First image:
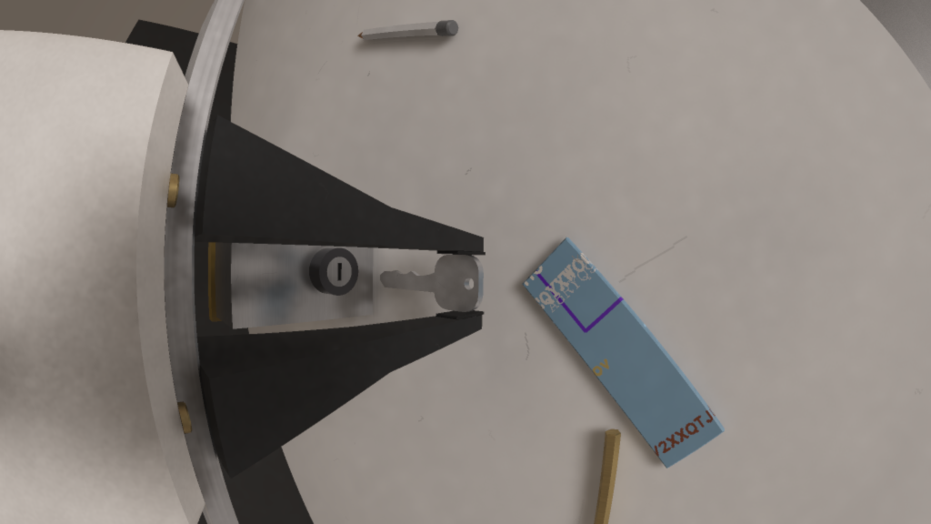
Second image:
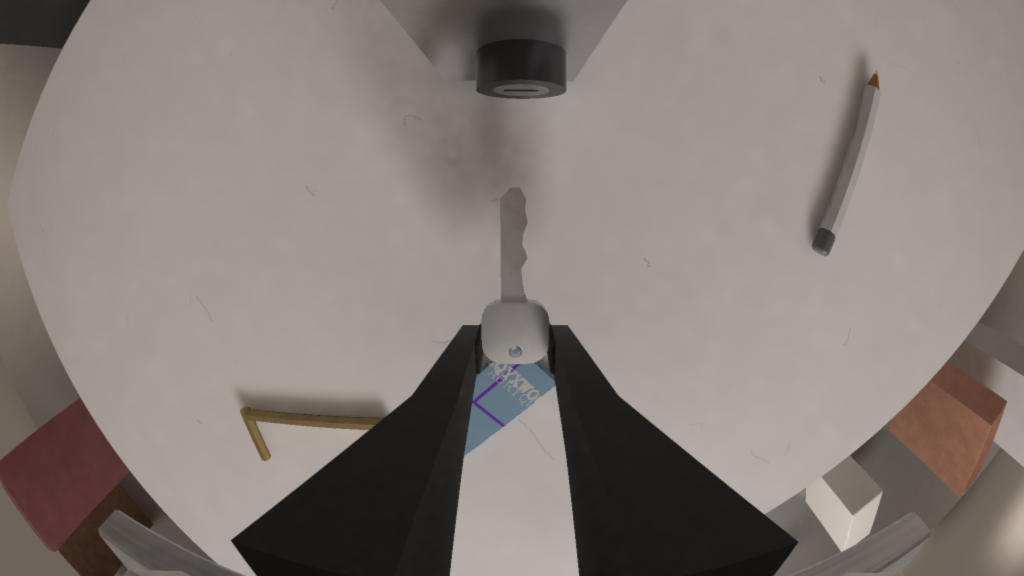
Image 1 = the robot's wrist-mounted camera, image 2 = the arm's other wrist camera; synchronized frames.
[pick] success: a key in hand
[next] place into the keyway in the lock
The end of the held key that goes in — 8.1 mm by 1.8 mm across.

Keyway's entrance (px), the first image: (339, 271)
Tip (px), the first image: (381, 277)
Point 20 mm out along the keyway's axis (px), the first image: (364, 273)
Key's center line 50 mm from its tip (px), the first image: (477, 284)
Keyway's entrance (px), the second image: (521, 90)
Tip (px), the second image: (515, 187)
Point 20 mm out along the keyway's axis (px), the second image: (520, 167)
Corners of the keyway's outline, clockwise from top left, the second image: (503, 89), (538, 89), (538, 91), (504, 91)
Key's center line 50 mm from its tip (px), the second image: (515, 357)
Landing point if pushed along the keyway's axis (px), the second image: (515, 94)
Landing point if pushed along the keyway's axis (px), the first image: (348, 274)
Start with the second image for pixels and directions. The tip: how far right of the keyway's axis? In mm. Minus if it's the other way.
-1
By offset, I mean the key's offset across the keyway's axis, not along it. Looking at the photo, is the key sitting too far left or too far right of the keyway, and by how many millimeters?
Too far left, 1 mm
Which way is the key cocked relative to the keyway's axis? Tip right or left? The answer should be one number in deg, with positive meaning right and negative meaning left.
-0.4
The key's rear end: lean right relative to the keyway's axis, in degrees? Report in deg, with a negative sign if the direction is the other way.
0.4
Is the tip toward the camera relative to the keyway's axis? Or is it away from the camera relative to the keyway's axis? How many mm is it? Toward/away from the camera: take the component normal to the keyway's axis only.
Away, 5 mm
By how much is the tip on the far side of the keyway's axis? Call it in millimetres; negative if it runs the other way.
5
